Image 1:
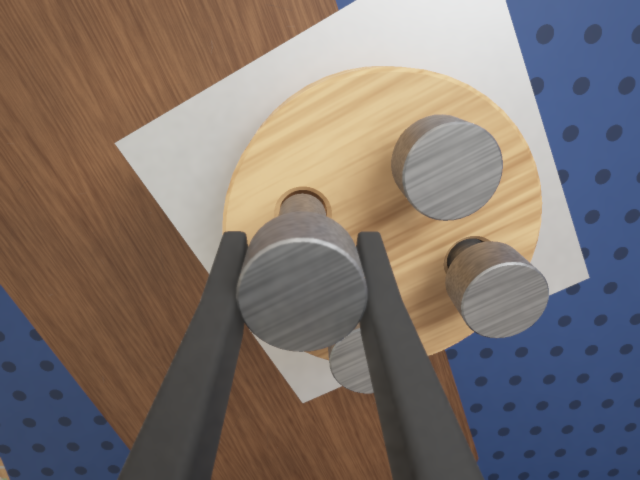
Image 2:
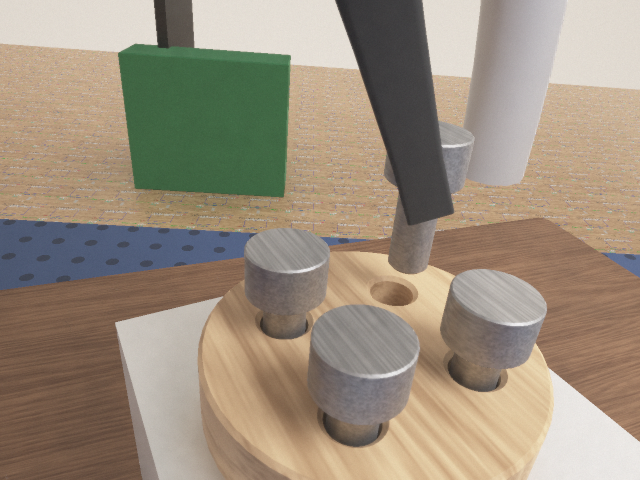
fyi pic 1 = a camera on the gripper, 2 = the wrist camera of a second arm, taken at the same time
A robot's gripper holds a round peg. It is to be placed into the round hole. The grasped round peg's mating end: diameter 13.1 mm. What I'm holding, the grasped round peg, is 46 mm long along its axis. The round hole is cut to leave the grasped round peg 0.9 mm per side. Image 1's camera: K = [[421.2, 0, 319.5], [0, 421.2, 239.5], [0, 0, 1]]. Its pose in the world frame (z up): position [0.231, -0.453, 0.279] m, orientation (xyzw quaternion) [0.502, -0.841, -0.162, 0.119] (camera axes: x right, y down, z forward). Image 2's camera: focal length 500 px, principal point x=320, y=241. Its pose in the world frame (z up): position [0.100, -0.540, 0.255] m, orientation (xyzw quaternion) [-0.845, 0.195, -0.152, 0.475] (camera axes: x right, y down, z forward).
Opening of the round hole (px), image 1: x=303, y=214
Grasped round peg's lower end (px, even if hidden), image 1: x=302, y=214
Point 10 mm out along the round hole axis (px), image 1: x=303, y=226
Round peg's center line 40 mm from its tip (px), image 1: x=302, y=284
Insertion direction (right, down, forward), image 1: [-0.04, -0.39, 0.92]
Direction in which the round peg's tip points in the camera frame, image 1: [-0.04, -0.39, 0.92]
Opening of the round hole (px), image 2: x=392, y=290
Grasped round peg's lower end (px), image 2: x=407, y=265
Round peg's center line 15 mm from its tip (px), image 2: x=414, y=225
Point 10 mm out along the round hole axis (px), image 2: x=396, y=265
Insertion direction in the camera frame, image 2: [-0.07, 0.86, 0.50]
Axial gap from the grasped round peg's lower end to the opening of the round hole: 1.01 cm
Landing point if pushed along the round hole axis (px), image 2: x=402, y=290
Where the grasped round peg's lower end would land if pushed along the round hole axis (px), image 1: x=302, y=203
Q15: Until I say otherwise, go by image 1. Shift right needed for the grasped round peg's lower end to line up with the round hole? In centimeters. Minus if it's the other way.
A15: 0.02
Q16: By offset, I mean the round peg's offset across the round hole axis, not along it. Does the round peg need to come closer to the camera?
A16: No.
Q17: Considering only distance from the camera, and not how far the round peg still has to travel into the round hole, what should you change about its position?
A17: Move it farther from the camera
